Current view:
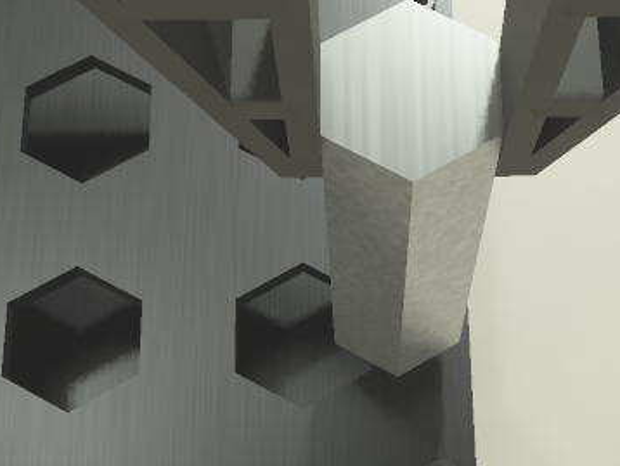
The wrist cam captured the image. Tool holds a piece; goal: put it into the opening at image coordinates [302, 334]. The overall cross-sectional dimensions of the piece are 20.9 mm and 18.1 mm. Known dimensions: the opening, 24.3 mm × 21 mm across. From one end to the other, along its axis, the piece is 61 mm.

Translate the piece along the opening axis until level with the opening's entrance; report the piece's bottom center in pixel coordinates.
[394, 333]

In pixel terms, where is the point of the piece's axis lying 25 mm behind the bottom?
[400, 238]

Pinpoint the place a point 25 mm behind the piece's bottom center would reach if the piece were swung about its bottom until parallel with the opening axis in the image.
[401, 235]

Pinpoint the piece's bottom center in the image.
[396, 309]

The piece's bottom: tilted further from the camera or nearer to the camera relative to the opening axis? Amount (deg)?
1° further

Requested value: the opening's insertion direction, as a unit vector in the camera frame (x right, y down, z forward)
[0.00, 0.34, 0.94]

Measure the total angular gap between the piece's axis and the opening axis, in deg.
1
